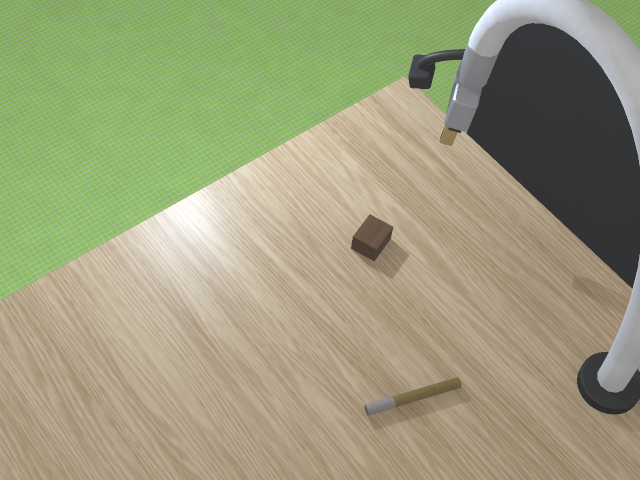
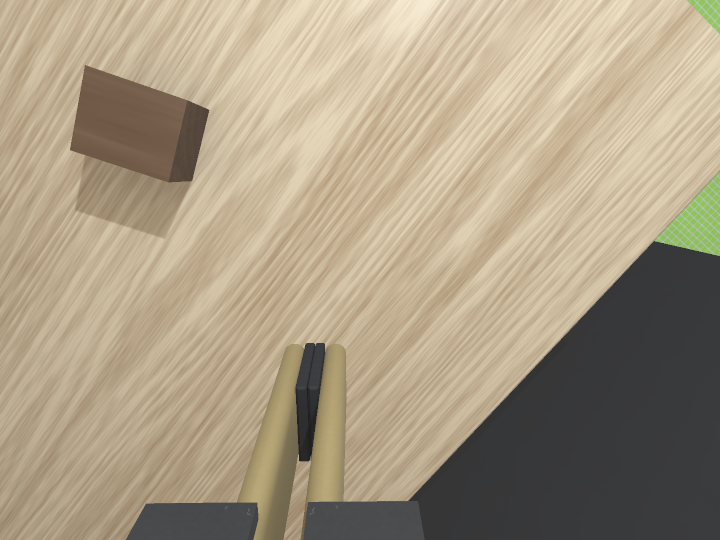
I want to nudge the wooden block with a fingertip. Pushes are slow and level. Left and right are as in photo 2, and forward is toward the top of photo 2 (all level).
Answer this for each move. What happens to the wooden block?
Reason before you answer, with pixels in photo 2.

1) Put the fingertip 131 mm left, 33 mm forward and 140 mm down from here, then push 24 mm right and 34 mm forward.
Center of mass: (143, 128)
Path: (102, 207) to (139, 145)
Looking along the push, its line passes 1 mm right of the center of mass.
That leaves almost no lever to turn it.
Answer: It slides along with almost no turn.
